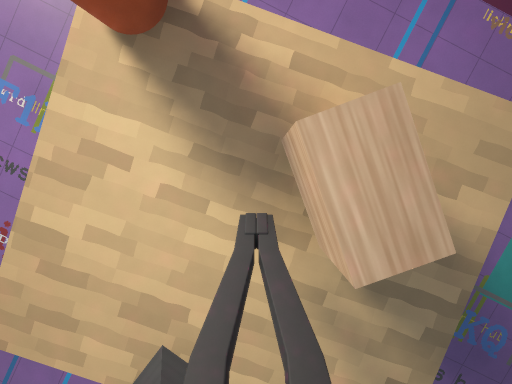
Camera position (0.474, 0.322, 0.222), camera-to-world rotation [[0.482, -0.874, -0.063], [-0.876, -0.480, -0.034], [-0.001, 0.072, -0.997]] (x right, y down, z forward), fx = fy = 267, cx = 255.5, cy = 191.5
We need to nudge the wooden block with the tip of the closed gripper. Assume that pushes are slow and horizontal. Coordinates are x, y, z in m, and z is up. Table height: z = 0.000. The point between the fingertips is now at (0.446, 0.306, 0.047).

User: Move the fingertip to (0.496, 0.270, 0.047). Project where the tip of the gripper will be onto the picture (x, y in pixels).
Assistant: (342, 181)

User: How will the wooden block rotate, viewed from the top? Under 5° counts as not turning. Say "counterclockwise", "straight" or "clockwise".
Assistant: clockwise
